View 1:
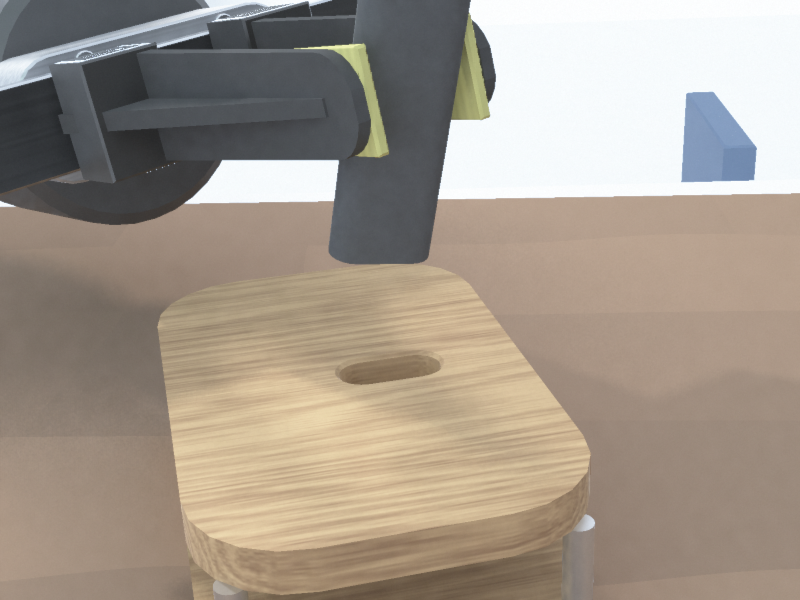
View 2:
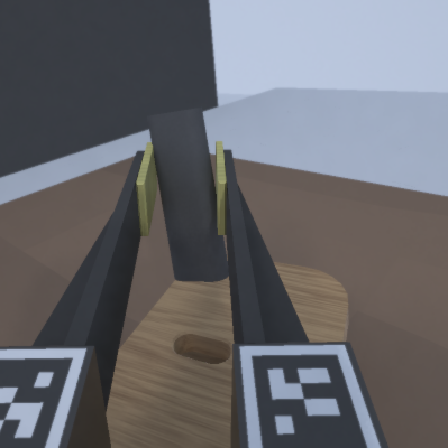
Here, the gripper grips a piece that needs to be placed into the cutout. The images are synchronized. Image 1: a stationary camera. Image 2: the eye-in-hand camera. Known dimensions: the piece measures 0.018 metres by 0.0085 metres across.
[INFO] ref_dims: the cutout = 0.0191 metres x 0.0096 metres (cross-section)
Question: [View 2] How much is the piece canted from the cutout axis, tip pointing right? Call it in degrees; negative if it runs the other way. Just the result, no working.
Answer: 4
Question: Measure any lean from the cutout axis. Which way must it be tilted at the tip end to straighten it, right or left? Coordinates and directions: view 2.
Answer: left
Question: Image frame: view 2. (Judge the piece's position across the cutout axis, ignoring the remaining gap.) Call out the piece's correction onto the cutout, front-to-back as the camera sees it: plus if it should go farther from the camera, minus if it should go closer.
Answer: -1.4 mm
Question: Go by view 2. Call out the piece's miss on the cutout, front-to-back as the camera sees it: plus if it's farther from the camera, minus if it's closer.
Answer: +1.4 mm
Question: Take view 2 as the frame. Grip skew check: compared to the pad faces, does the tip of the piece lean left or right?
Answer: right
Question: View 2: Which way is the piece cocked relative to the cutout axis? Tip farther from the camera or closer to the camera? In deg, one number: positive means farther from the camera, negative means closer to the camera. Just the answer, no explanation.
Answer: -11
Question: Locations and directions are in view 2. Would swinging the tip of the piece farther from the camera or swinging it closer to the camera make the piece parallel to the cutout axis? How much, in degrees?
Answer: farther, 11°
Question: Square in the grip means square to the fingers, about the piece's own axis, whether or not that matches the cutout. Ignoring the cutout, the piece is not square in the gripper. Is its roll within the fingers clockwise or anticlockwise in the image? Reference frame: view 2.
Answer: Clockwise
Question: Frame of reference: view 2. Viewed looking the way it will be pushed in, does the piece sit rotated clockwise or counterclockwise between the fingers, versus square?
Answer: clockwise
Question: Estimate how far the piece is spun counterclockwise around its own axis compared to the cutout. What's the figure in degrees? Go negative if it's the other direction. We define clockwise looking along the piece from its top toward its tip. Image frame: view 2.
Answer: 2
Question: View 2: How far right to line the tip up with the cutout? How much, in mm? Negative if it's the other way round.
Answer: -2.4
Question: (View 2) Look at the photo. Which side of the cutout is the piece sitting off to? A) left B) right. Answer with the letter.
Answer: B
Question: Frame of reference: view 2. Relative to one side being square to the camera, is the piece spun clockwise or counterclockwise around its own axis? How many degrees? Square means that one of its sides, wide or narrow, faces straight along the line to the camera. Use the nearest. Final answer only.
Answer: clockwise, 28°
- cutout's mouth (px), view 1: (389, 366)
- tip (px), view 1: (378, 252)
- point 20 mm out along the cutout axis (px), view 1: (384, 267)
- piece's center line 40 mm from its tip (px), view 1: (410, 31)
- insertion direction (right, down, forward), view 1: [0.04, 0.91, 0.41]
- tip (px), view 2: (201, 275)
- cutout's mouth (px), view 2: (201, 346)
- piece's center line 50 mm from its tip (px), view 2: (174, 115)
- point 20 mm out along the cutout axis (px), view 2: (195, 290)
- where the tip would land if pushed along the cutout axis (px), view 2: (208, 341)
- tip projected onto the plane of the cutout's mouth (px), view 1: (385, 373)
